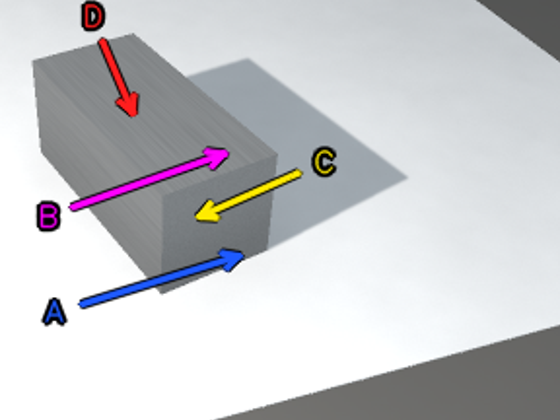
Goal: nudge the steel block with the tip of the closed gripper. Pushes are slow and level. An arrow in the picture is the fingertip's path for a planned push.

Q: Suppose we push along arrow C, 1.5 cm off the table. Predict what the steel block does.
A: It slides, and turns clockwise by about 30° (seen from above).
